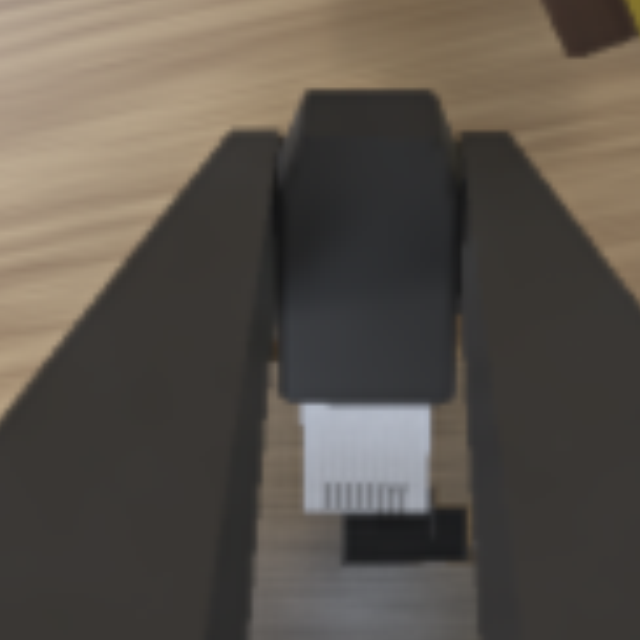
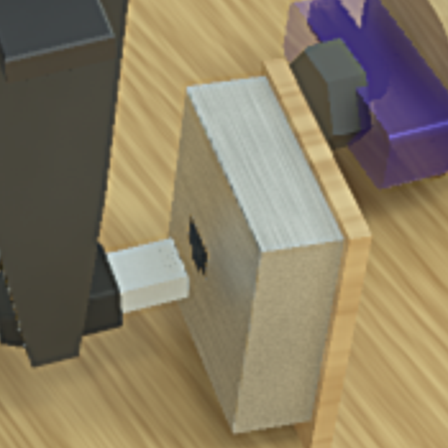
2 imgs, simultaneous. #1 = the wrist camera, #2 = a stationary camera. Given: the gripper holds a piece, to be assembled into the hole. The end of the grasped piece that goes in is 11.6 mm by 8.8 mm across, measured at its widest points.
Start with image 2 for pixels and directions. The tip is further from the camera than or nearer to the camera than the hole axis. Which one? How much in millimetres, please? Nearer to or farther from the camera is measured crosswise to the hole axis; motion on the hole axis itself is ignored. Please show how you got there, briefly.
Image 2: tip at (180, 267), hole at (197, 246)
Image 1: tip at (365, 491), hole at (406, 534)
Let g be the gap along the axis, d the offset away from image 2's camera, and s the offset downward in image 2
s ≈ 3.9 mm
In image 2 it looks 4.3 mm out along the axis: 0.96 g + 0.28 d = 4.3
In image 1 it looks -4.1 mm across the axis (right is positive): 0.66 d - 0.75 s = -4.1
Solving: g = 5.0 mm, d = -1.8 mm
Final answer: nearer, 1.8 mm
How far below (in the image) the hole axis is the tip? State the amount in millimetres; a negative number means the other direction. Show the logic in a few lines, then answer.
Tip at (180, 267), hole at (197, 246)
Gap along the axis ≈ 5.0 mm
Pushed straight in, it lands at (202, 263)
Its miss has a component of 18.1 px toward the bottom of the picture
Scale that way ≈ 4.67 px/mm
Offset = 18.1 / 4.67 = 3.9 mm
Final answer: 3.9
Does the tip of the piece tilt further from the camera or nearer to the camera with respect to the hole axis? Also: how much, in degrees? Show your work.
If it were straight, the piece would be seen about 74° from end-on
It's seen about 81° from end-on
Its rear end leans 81 - 74 = 7° further from the camera, so its tip points nearer to the camera
Final answer: nearer, 7°
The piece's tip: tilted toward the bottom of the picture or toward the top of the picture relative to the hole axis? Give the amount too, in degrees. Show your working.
Tip at (180, 267)
30 mm back along its center line: (44, 300)
If it were straight, that would be at (44, 288)
The difference has a component of 12.6 px toward the bottom of the picture
At about 4.73 px/mm, that's 12.6 / 4.73 = 2.7 mm
Its rear end leans asin(2.7 / 30) = 5° that way, so its tip points toward the top of the picture
Final answer: up, 5°
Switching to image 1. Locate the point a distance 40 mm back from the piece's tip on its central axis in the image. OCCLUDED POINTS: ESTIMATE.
(370, 126)
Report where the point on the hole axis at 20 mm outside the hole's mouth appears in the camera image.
(409, 394)
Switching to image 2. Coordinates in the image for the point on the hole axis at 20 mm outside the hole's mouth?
(108, 259)
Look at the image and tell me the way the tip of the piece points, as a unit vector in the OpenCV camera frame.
[0.96, -0.24, 0.16]
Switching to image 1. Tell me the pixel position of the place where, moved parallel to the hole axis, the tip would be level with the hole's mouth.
(365, 523)
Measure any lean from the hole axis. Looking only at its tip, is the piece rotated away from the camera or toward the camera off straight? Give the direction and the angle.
Toward the camera, 8°
